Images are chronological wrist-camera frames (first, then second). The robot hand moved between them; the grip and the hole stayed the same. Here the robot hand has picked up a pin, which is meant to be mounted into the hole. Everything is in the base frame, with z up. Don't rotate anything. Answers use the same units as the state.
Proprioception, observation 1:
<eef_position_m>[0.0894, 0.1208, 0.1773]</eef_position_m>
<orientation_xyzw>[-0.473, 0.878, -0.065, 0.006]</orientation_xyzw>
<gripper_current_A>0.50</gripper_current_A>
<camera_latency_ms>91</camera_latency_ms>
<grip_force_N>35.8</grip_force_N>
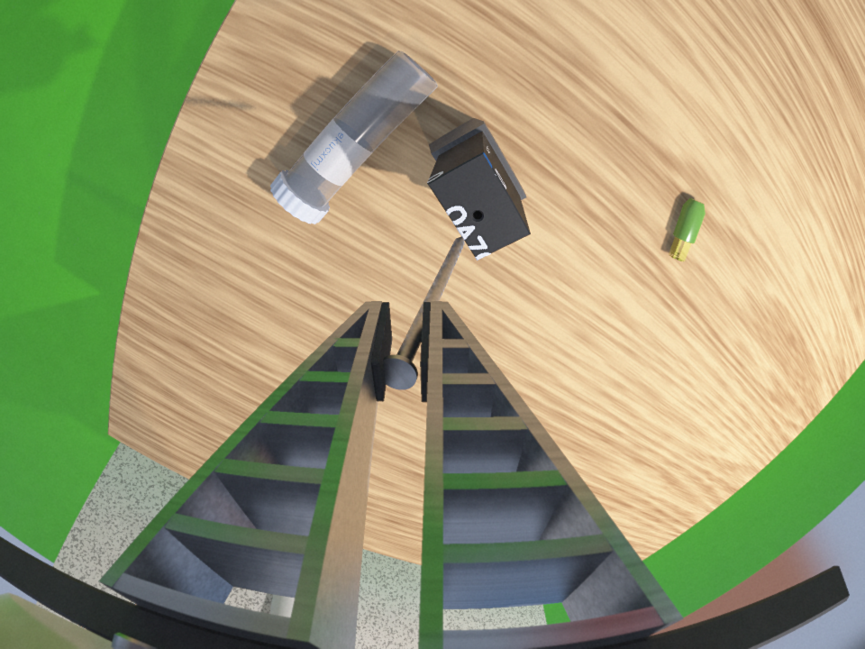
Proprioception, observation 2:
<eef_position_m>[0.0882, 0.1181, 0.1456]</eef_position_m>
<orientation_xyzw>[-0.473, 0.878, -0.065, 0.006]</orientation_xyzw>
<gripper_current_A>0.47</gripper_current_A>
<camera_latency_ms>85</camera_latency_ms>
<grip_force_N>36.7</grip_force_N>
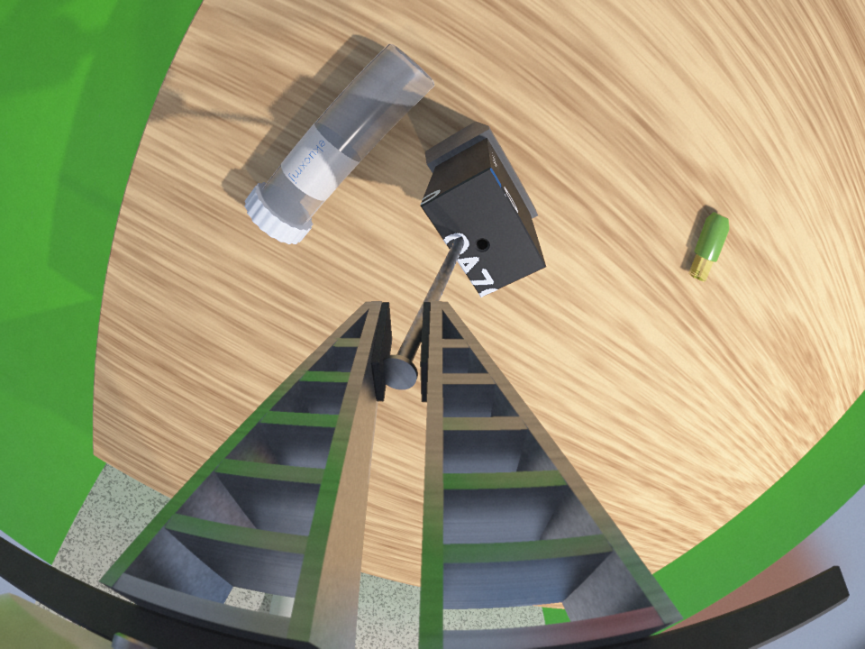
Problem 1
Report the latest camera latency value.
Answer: 85 ms

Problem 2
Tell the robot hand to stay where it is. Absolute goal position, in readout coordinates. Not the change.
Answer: [0.0882, 0.1181, 0.1456]

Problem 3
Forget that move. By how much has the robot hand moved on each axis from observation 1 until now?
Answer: [-0.0012, -0.0027, -0.0317]

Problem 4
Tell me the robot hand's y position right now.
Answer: 0.1181 m
